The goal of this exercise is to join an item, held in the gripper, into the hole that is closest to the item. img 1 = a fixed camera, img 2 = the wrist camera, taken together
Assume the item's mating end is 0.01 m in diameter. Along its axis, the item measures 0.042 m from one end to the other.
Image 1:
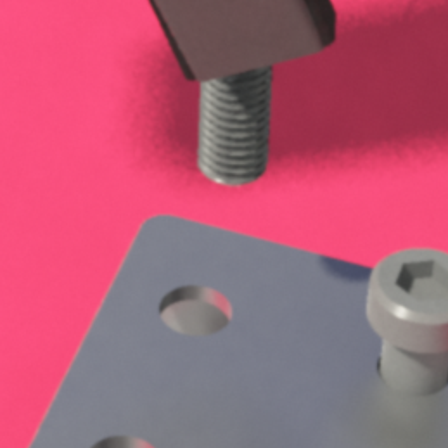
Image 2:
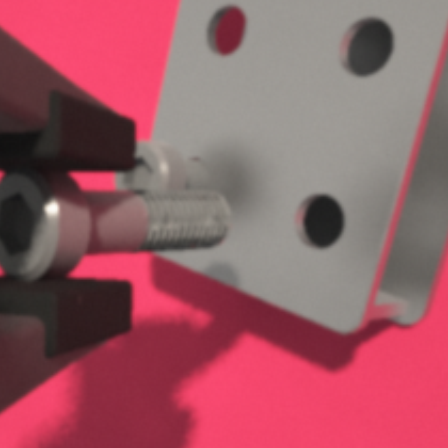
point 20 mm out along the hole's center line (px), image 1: (203, 207)
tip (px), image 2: (209, 219)

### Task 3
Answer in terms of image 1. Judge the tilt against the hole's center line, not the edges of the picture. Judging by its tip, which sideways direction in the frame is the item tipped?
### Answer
Right

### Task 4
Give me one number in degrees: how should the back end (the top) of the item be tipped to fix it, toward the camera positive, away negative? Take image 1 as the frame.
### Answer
+2.0°
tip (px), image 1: (232, 165)
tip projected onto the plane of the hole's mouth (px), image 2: (302, 222)
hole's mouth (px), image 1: (195, 310)
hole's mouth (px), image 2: (319, 221)
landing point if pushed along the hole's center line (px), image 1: (220, 311)
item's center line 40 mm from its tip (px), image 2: (28, 224)

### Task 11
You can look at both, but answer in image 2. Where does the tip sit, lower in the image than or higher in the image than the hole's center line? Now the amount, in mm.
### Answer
0 mm
